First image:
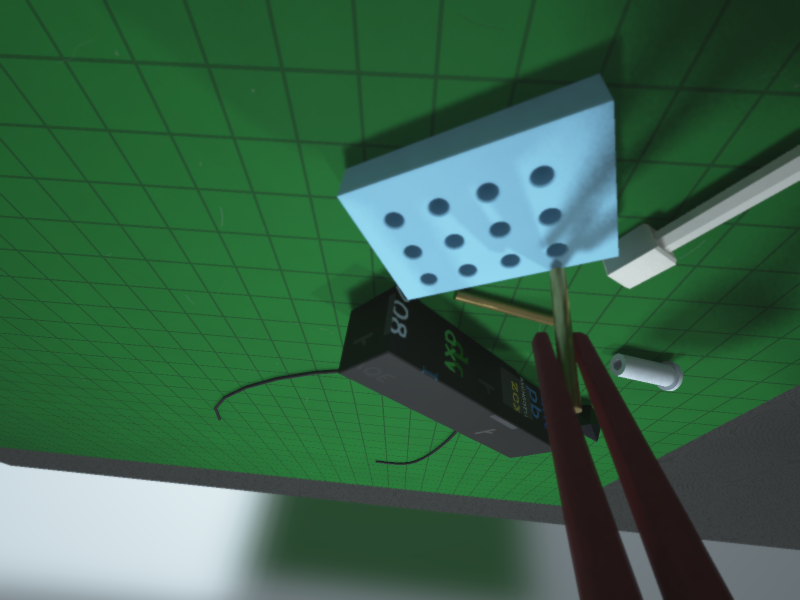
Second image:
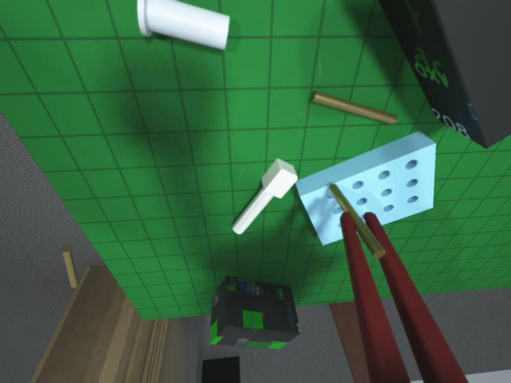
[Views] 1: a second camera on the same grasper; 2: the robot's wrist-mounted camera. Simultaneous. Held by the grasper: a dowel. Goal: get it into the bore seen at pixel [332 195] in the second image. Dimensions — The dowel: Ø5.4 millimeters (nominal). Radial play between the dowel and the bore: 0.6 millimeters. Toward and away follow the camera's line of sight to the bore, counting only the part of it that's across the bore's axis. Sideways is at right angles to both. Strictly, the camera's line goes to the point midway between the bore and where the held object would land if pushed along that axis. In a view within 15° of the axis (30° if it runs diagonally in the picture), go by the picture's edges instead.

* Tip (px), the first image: [557, 272]
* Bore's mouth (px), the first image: [557, 250]
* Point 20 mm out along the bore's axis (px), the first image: [567, 296]
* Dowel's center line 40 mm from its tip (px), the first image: [568, 378]
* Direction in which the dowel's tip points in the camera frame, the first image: [0.14, -0.83, 0.54]
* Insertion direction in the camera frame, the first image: [0.09, -0.79, 0.61]
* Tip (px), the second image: [333, 187]
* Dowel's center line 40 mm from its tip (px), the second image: [368, 237]
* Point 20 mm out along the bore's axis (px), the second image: [345, 219]
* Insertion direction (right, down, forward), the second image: [-0.09, -0.64, 0.76]
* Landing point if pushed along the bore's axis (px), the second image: [331, 185]
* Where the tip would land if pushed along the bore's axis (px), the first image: [556, 267]

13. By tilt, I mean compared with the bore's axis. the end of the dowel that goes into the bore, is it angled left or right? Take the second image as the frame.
left

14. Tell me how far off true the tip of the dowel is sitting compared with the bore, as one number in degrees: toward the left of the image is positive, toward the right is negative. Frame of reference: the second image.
4.6°

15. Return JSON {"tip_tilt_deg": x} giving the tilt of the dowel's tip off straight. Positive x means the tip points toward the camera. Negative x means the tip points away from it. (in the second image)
{"tip_tilt_deg": -2.3}

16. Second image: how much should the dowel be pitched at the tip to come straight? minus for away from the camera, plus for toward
+2.3°

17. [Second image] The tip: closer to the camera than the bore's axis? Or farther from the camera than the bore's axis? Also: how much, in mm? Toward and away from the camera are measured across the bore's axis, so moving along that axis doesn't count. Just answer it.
Closer, 8.1 mm

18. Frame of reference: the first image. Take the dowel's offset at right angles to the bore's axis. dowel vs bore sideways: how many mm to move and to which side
1.3 mm, right

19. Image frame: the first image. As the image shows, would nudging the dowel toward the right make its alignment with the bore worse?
No

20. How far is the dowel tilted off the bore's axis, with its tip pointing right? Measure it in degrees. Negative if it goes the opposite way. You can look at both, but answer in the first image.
4.3
